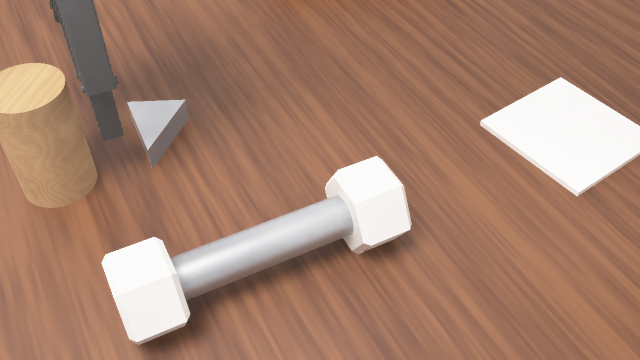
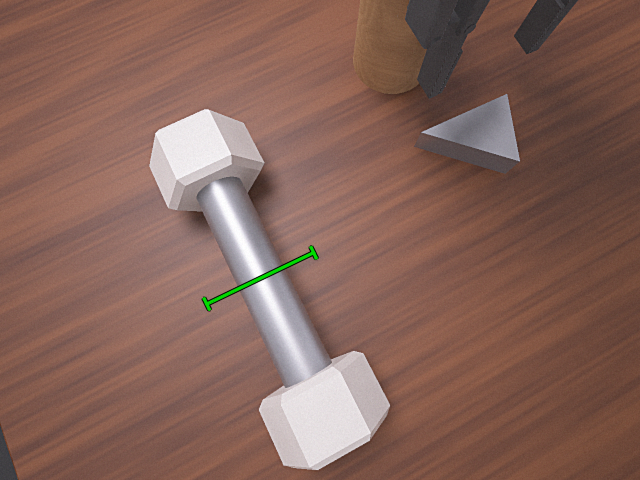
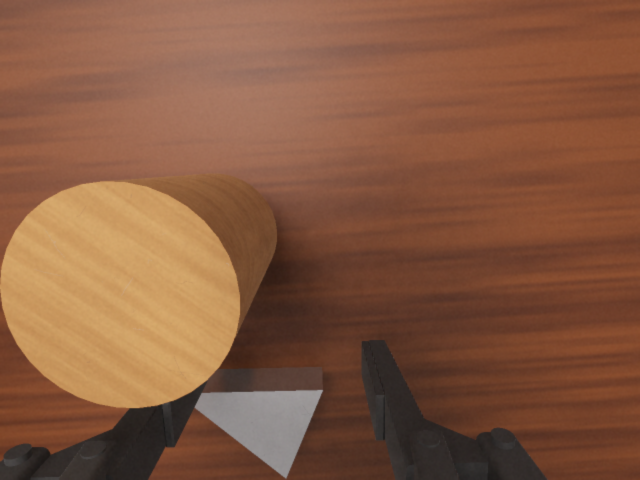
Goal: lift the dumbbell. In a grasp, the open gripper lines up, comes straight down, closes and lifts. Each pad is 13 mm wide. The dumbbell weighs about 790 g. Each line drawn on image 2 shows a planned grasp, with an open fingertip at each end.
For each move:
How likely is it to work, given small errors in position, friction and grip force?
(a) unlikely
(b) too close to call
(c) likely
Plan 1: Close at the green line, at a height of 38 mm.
a
